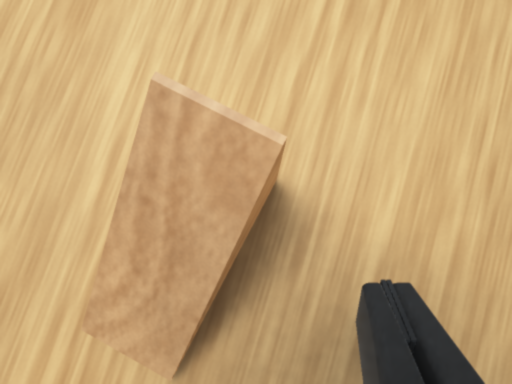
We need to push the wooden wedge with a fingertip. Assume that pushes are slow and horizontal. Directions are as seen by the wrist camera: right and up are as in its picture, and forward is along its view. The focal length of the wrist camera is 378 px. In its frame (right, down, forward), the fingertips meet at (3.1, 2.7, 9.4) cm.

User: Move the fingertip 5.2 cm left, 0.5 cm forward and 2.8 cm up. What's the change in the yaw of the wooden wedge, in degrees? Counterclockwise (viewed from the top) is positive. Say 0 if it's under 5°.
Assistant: 28

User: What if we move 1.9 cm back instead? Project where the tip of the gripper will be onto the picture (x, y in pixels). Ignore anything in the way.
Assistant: (413, 327)

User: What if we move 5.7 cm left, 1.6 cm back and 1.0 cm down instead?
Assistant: (132, 369)
